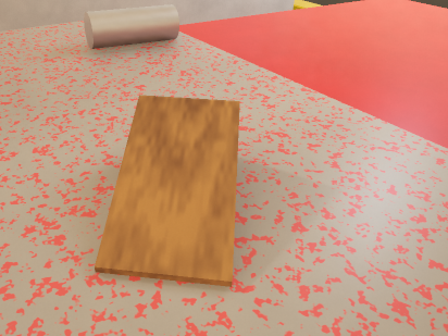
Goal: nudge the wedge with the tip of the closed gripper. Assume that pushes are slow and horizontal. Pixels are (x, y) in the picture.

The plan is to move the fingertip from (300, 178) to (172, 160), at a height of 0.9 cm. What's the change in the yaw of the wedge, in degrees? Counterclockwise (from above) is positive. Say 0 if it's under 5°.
33
